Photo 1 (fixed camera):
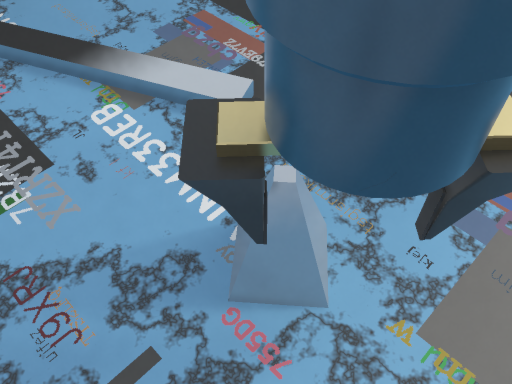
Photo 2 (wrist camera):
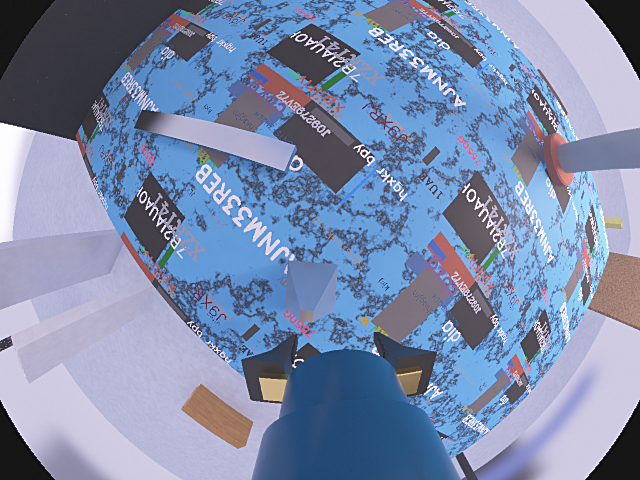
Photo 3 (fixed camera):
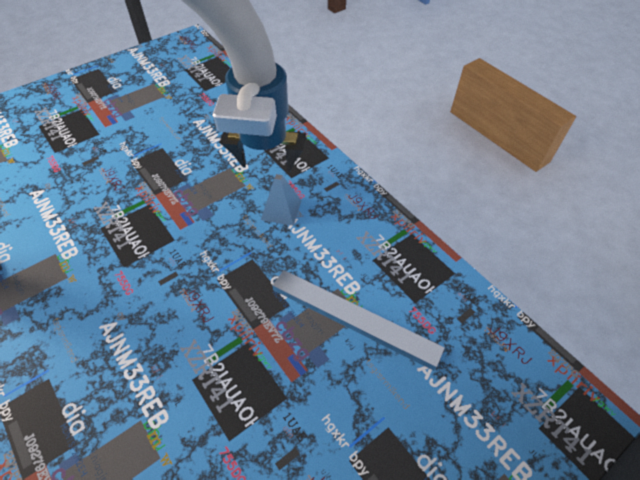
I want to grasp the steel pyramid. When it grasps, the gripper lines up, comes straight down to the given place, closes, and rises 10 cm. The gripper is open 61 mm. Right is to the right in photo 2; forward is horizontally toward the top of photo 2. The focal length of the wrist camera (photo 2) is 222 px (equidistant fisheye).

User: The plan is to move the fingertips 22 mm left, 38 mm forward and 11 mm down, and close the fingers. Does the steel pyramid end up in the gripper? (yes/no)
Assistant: no

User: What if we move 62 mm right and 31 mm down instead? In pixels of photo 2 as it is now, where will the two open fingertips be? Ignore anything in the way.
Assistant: (367, 320) and (426, 315)

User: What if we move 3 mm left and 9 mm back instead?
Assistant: (294, 347) and (369, 345)

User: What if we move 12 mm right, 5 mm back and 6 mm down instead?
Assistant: (313, 339) and (385, 336)

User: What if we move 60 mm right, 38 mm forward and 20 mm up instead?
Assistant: (382, 303) and (457, 296)

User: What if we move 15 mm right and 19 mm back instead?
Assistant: (316, 357) and (388, 352)

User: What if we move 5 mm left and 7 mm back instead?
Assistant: (291, 345) and (366, 343)

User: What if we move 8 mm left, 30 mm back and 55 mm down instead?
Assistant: (296, 335) and (352, 334)

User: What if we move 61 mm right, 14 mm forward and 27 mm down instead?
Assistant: (368, 308) and (428, 303)
